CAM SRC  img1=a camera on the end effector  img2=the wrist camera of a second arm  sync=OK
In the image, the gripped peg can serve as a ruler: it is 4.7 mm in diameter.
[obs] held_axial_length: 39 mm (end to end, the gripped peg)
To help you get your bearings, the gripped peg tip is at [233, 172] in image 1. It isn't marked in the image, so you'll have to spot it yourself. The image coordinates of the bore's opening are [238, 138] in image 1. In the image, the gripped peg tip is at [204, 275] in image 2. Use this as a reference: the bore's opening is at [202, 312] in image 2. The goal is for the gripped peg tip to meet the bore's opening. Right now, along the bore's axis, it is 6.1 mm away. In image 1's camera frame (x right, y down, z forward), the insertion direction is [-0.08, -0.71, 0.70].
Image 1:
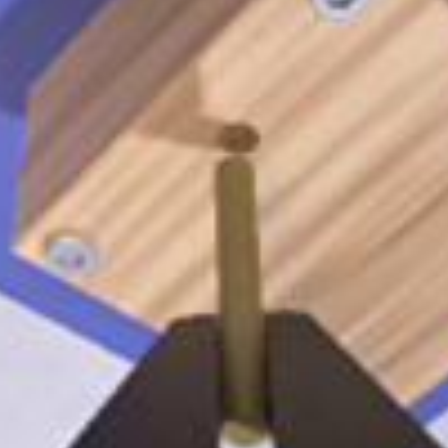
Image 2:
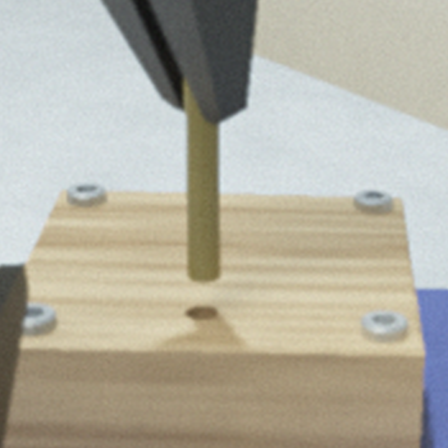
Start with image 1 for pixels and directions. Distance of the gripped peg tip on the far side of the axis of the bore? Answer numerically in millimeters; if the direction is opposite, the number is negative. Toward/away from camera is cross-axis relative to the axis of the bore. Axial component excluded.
-0.1
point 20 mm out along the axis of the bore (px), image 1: [244, 255]
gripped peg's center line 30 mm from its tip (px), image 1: [243, 366]
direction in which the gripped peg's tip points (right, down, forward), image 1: [-0.08, -0.71, 0.70]
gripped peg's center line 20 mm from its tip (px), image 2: [202, 141]
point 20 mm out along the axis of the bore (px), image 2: [200, 182]
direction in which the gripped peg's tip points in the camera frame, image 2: [-0.04, 0.92, 0.39]
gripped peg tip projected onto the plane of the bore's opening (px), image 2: [204, 314]
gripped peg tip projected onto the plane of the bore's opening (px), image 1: [232, 138]
